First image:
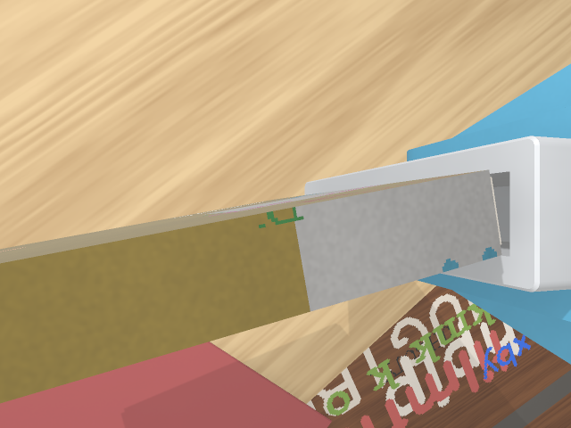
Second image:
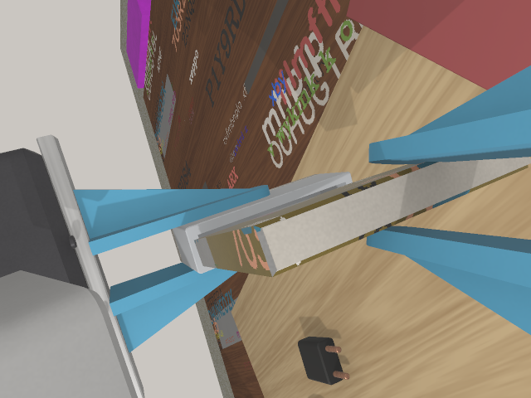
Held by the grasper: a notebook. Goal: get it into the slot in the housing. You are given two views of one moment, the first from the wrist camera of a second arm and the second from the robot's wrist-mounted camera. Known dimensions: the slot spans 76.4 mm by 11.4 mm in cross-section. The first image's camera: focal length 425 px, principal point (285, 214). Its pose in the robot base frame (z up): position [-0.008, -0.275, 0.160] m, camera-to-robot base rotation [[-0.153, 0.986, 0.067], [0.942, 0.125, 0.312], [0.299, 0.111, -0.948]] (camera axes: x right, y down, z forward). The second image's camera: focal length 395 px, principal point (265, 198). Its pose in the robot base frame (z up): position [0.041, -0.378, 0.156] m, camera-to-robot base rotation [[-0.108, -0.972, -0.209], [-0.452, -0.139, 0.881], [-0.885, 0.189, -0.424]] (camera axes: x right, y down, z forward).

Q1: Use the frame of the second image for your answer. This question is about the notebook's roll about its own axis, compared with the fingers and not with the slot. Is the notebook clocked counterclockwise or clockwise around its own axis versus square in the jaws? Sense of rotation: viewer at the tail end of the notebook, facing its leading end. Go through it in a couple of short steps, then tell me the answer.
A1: Across its leading end, its midline runs from (278, 211) to (285, 231)
Square in the fingers, that would run from (281, 211) to (282, 231)
So it's rolled about 19° counterclockwise
=> counterclockwise
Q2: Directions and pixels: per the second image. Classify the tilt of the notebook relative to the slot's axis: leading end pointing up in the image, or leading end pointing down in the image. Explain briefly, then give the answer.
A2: Leading end at (282, 221)
50 mm back along its center line: (340, 208)
If it were straight, that would be at (358, 232)
The difference has a component of 21.0 px up in the image
At about 3.25 px/mm, that's 21.0 / 3.25 = 6.5 mm
Its tail end leans asin(6.5 / 50) = 7° that way, so its leading end points down in the image
=> down
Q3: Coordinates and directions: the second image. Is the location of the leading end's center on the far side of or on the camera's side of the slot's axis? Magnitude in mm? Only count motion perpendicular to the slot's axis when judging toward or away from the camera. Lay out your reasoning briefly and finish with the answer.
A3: The second image: leading end at (282, 221), slot at (281, 218)
The first image: leading end at (348, 214), slot at (370, 213)
Let g be the gap along the axis, d the offset away from the second image's camera, and s the offset downward in the second image
s ≈ 1.3 mm
In the second image it looks 0.4 mm out along the axis: 0.48 g + 0.88 d - 0.01 s = 0.4
In the first image it looks 4.4 mm out along the axis: 0.88 g + 0.43 d - 0.2 s = 4.4
Solving: g = 6.9 mm, d = -3.3 mm
=> 3.3 mm to the camera's side
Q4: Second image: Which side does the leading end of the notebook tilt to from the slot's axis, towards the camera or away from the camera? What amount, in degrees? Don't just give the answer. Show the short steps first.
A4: Leading end at (282, 221)
50 mm back along its center line: (340, 208)
If it were straight, that would be at (358, 232)
The difference has a component of 19.2 px towards the camera
At about 2.62 px/mm, that's 19.2 / 2.62 = 7.3 mm
Its tail end leans asin(7.3 / 50) = 8° that way, so its leading end points away from the camera
=> 8° away
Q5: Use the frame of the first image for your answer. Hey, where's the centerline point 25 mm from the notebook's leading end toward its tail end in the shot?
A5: (232, 239)
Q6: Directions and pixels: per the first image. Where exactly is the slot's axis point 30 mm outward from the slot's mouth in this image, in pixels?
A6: (235, 213)
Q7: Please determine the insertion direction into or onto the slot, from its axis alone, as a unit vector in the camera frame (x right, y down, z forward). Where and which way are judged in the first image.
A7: [0.95, 0.00, 0.30]
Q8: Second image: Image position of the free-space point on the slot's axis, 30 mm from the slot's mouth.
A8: (319, 222)
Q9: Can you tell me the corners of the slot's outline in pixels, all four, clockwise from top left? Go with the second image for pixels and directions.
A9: (197, 234), (345, 181), (351, 204), (205, 261)
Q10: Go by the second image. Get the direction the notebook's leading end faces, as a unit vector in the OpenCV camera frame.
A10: [-0.32, 0.13, 0.94]
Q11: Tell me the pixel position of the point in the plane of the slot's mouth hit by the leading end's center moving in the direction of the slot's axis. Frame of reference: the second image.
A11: (274, 220)
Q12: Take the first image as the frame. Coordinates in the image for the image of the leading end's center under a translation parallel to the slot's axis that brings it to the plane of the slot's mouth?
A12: (378, 214)
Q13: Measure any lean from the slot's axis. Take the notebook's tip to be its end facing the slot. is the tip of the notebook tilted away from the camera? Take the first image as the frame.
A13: yes
